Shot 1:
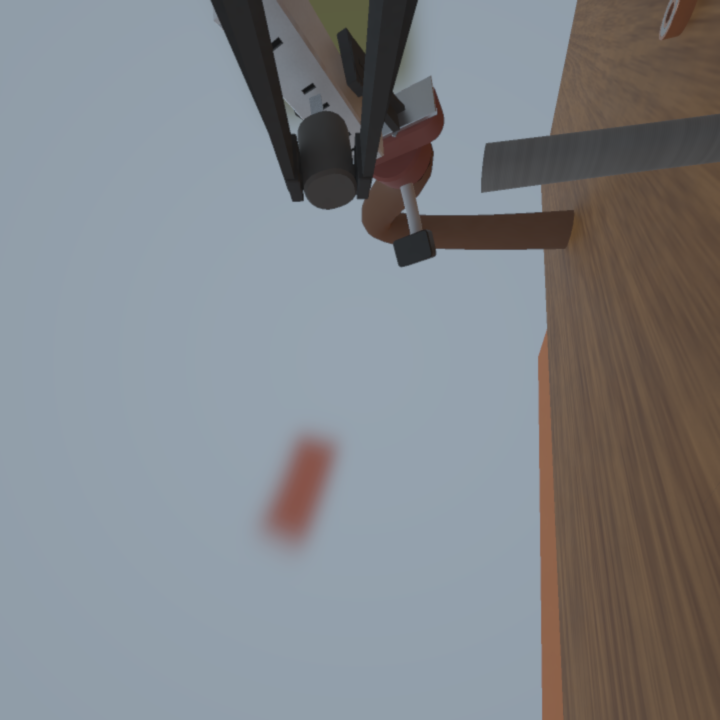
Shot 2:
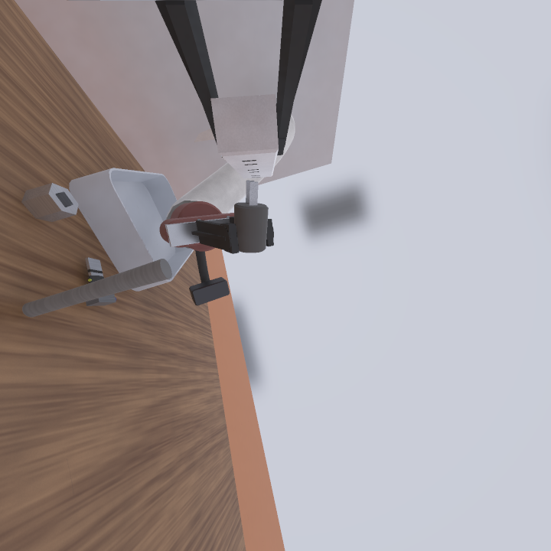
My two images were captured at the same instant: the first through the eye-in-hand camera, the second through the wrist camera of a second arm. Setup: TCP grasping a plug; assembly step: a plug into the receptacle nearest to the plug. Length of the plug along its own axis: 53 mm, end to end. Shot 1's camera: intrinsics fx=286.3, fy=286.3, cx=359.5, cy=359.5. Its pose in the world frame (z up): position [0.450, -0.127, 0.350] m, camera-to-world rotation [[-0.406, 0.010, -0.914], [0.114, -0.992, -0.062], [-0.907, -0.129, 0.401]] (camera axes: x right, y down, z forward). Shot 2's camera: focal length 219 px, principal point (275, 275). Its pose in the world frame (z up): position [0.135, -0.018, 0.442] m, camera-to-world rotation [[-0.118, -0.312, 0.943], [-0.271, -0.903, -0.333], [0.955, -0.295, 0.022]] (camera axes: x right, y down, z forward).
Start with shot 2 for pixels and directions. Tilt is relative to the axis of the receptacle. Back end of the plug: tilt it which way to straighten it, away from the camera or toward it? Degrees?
Toward the camera, 7.6°
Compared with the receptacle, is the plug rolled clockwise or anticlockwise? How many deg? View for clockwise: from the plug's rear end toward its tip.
15.5° clockwise
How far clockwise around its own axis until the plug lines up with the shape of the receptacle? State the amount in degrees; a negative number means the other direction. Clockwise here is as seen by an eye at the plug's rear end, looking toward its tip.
-15.5
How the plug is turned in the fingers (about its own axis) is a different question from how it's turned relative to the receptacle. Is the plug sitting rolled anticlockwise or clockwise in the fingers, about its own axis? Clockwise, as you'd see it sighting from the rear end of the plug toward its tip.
anticlockwise
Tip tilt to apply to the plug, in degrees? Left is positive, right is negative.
+8.0°
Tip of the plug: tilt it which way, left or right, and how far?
8.0° to the left
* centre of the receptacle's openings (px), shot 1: (316, 98)
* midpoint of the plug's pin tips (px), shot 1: (319, 108)
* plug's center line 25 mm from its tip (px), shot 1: (324, 146)
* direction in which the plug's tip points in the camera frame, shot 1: [-0.14, -0.97, 0.20]
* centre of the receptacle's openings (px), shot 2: (253, 171)
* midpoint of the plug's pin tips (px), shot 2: (252, 181)
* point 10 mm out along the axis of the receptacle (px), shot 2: (255, 185)
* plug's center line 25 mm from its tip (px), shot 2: (251, 214)
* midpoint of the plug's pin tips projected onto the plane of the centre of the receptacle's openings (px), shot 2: (251, 171)
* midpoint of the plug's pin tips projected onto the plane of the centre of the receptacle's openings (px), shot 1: (318, 96)
